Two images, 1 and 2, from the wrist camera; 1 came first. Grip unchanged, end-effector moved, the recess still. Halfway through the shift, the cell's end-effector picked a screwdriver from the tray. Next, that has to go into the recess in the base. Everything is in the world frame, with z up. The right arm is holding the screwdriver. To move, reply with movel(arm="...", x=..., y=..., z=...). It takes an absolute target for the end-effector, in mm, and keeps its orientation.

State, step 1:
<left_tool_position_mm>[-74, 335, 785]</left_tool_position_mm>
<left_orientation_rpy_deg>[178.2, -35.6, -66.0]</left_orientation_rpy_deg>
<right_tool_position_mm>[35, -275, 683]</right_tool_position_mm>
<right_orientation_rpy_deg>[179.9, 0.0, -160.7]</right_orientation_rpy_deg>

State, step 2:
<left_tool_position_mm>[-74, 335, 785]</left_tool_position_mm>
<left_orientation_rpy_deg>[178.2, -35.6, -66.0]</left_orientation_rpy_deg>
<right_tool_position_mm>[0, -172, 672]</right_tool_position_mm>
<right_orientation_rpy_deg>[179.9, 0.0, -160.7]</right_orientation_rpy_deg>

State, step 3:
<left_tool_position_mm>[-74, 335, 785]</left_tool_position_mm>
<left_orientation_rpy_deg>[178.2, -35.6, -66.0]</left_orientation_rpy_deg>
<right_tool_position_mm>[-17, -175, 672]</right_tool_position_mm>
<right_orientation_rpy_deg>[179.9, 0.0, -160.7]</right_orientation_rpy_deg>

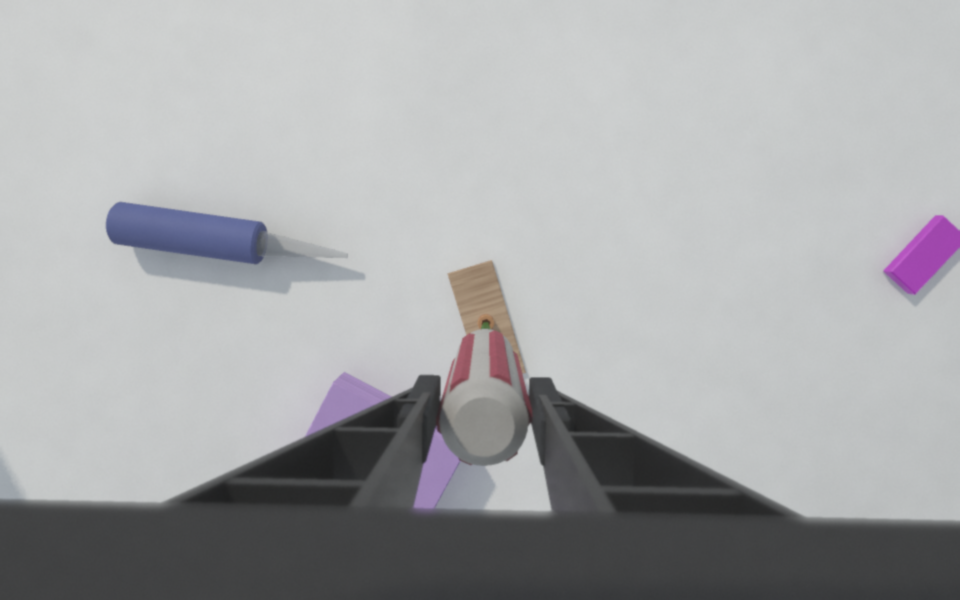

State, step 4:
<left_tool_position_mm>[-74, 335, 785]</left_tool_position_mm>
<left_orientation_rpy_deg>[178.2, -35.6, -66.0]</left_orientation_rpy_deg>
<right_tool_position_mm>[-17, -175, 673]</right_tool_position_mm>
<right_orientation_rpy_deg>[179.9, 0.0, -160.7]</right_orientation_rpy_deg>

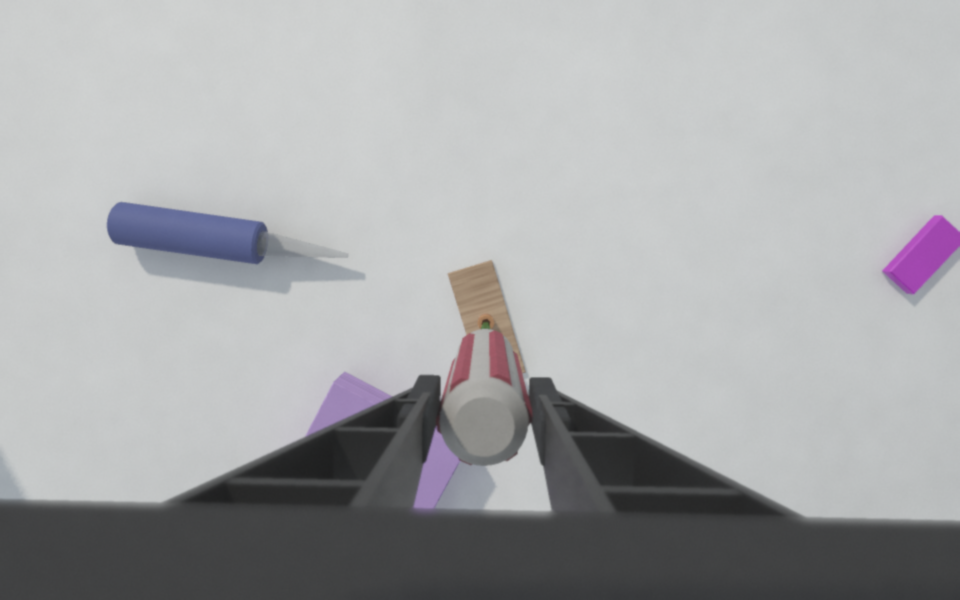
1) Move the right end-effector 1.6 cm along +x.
movel(arm="right", x=-1, y=-175, z=673)
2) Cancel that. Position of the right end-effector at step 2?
[0, -172, 672]
